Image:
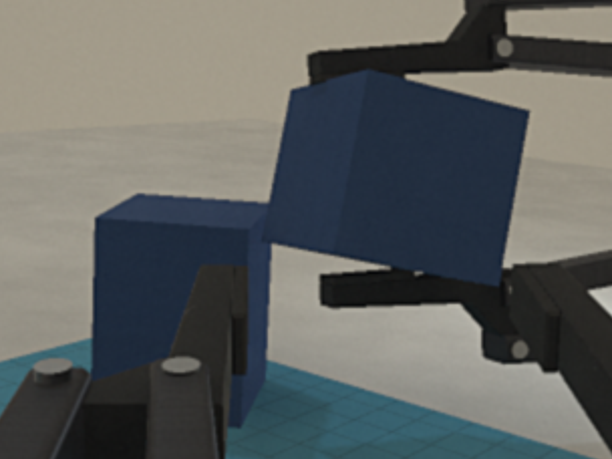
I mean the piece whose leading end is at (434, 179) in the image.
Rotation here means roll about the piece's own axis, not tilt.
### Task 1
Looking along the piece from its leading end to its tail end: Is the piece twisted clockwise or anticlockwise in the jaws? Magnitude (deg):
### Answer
Clockwise, 15°
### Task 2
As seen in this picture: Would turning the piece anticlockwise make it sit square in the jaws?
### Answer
Yes
